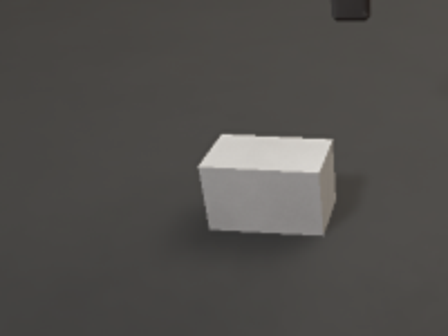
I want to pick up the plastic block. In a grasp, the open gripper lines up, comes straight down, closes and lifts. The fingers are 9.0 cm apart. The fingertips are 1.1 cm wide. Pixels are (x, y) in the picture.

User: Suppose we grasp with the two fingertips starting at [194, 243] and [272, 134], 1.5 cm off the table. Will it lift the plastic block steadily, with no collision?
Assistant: Yes
